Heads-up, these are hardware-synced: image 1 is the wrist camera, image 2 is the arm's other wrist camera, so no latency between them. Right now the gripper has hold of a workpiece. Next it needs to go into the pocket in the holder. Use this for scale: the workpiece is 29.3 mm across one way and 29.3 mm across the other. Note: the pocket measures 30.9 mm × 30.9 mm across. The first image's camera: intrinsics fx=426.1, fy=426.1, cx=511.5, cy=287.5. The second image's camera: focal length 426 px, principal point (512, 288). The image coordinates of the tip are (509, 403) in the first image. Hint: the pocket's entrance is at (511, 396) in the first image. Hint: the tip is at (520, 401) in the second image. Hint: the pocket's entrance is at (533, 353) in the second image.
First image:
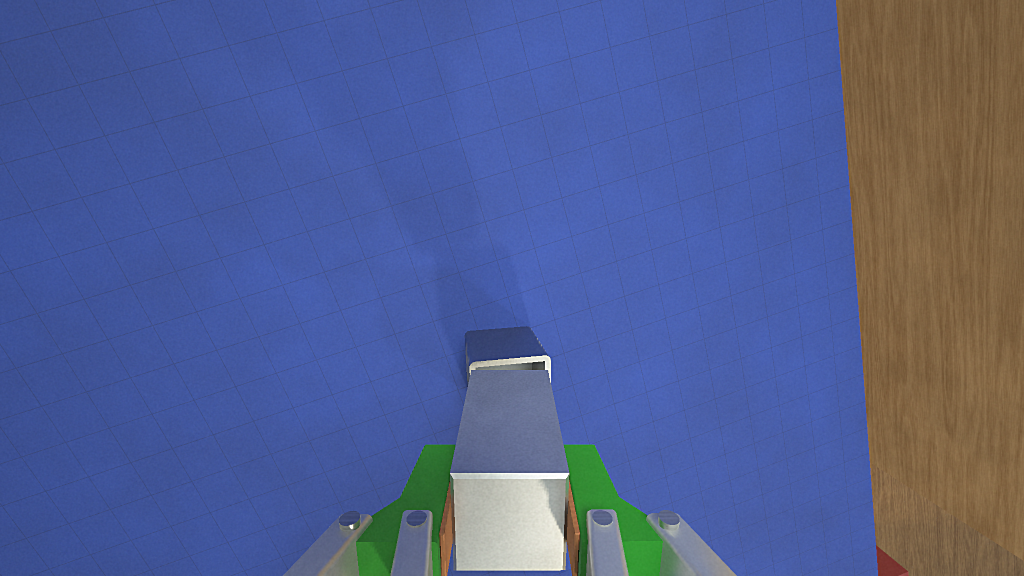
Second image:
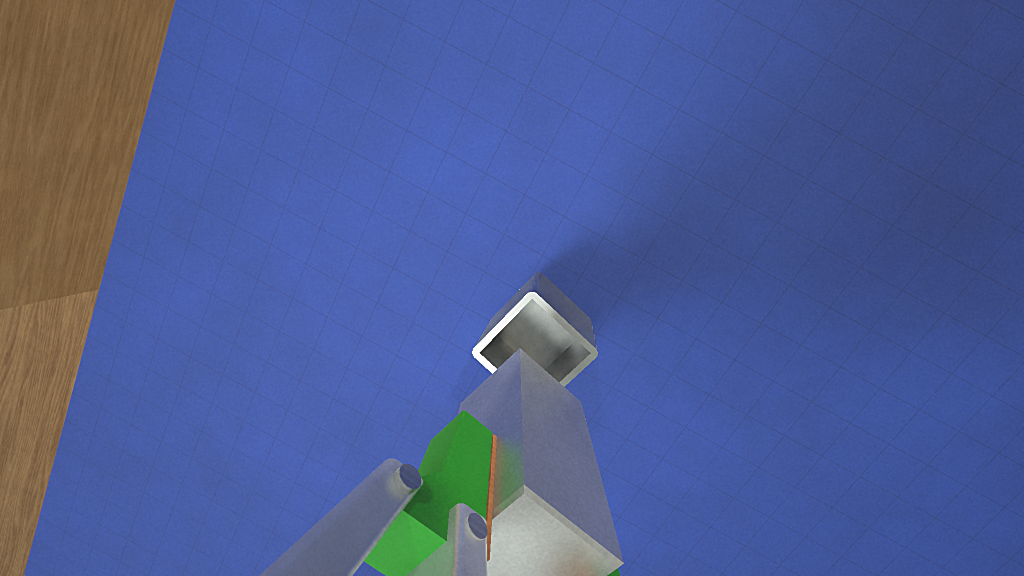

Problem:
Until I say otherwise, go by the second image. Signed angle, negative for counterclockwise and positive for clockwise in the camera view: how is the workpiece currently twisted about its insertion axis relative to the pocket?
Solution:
1.7°
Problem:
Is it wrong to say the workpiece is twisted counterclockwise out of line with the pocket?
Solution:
Yes
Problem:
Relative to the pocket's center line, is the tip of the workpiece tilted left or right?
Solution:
Left
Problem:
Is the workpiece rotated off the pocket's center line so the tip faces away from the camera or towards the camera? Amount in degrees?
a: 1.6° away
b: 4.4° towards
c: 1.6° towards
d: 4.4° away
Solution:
b
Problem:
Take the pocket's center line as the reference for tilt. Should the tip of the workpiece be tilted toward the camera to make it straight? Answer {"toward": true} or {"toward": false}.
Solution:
{"toward": false}
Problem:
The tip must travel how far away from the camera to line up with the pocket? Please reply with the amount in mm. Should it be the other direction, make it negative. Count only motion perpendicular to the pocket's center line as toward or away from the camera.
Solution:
-9.6
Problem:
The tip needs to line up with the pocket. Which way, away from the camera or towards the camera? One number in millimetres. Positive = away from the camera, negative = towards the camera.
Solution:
-9.6
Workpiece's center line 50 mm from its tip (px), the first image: (509, 493)
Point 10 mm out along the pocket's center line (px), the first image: (515, 407)
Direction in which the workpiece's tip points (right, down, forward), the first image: [-0.01, -0.24, 0.97]
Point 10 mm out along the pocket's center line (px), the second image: (532, 362)
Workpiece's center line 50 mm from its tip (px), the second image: (523, 522)
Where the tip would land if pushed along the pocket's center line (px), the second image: (526, 374)
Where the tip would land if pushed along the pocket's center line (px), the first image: (502, 379)
